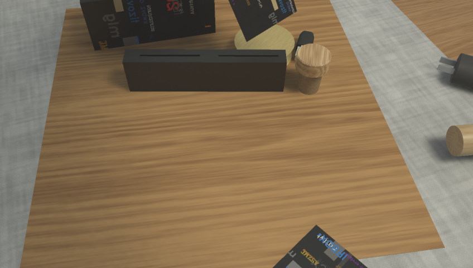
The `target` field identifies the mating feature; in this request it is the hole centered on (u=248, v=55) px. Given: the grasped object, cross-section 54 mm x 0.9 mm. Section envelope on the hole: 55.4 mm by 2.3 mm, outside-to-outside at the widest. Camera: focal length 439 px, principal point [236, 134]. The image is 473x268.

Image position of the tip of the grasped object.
[271, 26]
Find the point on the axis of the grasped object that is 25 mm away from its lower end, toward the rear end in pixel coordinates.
[263, 4]
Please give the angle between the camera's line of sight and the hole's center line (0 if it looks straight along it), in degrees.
49.3 degrees
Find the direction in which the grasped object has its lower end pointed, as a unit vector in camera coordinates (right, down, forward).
[0.34, 0.58, 0.74]
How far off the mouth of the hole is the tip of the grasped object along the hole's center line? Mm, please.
20.4 mm
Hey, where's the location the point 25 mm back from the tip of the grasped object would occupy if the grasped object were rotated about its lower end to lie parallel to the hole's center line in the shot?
[273, 2]
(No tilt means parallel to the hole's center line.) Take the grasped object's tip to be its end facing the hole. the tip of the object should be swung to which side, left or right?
left
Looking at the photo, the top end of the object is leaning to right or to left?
left
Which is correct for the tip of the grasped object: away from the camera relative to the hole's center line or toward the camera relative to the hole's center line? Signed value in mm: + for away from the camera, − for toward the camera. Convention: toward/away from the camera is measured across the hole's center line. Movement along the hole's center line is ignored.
17.8
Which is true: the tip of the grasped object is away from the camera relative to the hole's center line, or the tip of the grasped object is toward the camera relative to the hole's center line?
Away
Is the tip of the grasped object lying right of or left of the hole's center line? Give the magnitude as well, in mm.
Right, 20.0 mm
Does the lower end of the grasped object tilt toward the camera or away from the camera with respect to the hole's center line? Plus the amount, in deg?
Away, 2.5 degrees
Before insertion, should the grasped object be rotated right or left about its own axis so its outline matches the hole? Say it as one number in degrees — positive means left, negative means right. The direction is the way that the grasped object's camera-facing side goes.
25.1
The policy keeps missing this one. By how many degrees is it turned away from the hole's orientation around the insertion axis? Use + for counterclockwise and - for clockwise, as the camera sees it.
25.1°
